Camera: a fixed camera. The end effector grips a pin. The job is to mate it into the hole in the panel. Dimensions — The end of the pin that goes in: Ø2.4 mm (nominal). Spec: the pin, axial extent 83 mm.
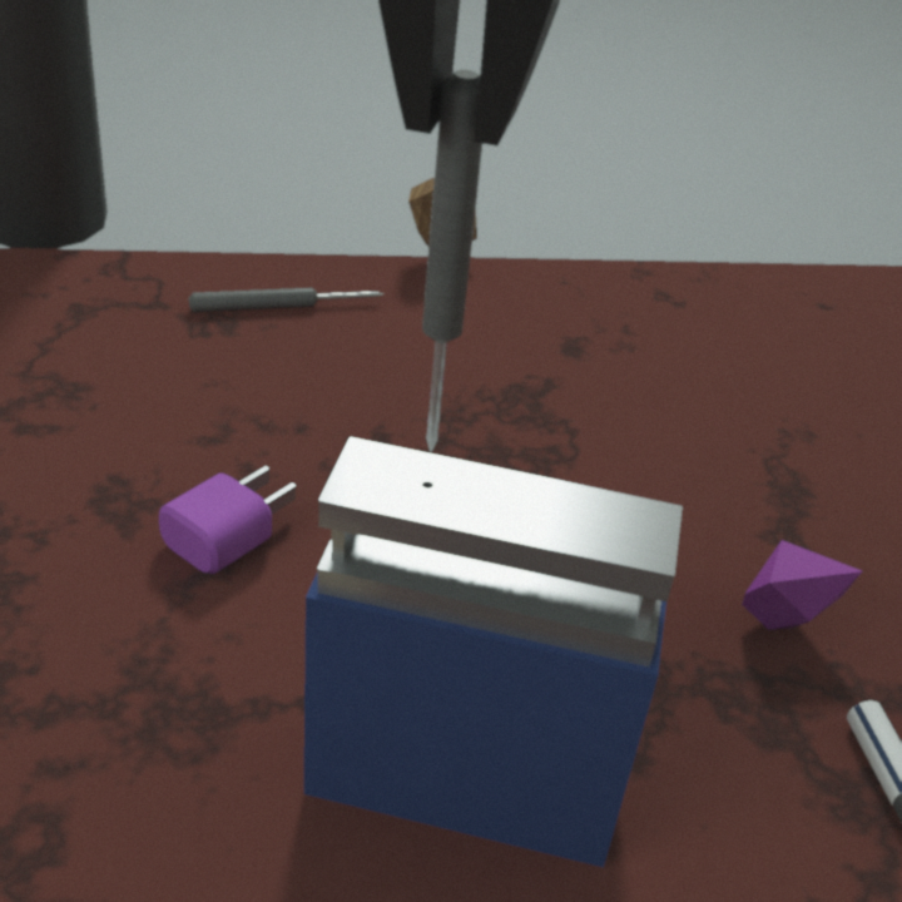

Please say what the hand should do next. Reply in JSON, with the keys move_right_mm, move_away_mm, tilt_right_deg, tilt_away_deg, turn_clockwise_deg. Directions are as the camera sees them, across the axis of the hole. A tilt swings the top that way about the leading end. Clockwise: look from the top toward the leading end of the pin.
{"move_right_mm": -0.1, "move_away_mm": -0.2, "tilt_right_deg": 0, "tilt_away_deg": 0, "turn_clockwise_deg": 0}
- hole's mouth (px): (427, 484)
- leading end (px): (430, 451)
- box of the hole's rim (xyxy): [421, 480, 433, 488]
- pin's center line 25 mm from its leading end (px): (440, 354)
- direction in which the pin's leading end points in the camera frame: [-0.09, 0.78, 0.61]
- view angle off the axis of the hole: 51°
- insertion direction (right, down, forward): [-0.08, 0.78, 0.62]
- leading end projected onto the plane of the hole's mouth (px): (427, 484)
